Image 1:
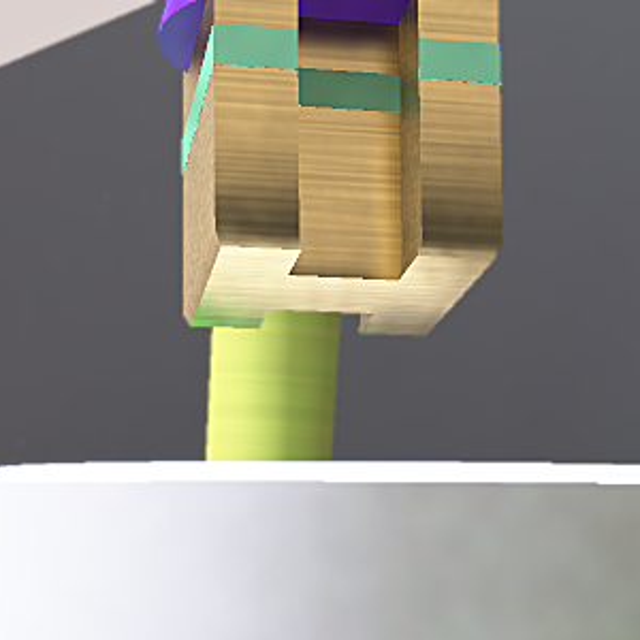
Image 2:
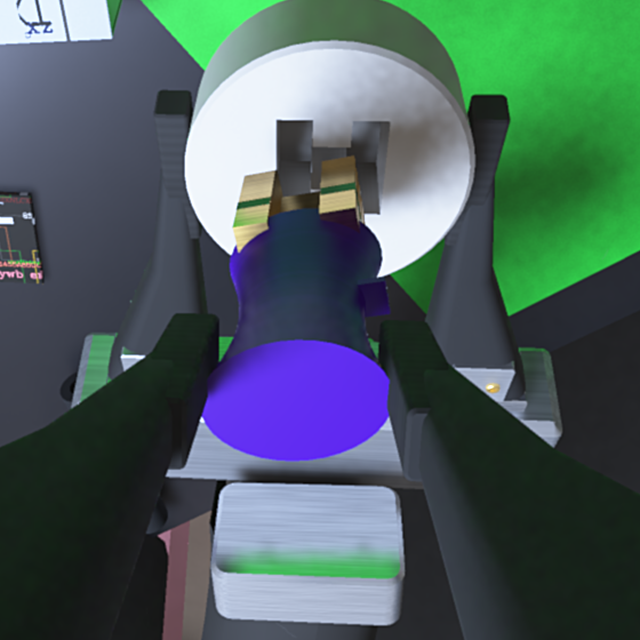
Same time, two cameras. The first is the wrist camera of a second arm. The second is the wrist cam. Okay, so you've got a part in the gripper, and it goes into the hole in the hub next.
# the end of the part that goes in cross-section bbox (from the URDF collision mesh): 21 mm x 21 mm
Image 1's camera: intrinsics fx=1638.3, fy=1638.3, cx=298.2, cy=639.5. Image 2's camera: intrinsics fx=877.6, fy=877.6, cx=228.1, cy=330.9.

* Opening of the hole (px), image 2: (330, 168)
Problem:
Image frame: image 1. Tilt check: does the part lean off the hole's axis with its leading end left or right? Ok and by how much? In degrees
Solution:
1.2° right
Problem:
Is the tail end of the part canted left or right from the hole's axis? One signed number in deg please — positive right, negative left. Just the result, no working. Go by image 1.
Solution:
-1.2
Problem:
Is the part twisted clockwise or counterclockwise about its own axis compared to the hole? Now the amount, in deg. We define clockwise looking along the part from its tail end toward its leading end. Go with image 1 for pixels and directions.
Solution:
12.8° counterclockwise
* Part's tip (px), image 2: (308, 213)
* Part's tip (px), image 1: (332, 295)
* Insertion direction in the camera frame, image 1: [-0.01, 1.00, 0.08]
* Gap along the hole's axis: 13.7 mm
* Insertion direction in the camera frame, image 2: [0.08, -0.69, 0.72]
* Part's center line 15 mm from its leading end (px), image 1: (330, 108)
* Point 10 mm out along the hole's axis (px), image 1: (384, 345)
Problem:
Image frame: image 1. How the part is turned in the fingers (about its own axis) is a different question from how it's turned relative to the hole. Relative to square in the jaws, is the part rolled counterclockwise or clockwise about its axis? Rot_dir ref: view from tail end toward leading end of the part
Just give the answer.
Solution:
Counterclockwise
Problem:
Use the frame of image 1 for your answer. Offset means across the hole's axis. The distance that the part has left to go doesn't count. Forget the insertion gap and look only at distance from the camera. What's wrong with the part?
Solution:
Too close to the camera.
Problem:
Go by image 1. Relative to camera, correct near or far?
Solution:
Far
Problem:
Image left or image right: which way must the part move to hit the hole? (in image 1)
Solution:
Image right
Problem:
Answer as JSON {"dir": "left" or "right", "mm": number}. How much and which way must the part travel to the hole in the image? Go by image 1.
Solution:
{"dir": "right", "mm": 4.1}
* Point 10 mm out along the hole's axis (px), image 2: (330, 197)
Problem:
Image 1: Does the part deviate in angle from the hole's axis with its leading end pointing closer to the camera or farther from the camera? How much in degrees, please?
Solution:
10.1° closer
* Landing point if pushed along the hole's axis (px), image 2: (310, 173)
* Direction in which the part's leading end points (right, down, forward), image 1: [0.01, 1.00, -0.10]
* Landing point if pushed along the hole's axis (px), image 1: (331, 472)
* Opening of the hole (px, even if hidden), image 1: (383, 473)
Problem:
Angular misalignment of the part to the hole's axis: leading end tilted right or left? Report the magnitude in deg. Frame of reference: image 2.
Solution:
1.0° right
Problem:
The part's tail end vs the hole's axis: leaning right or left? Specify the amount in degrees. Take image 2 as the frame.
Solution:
1.0° left
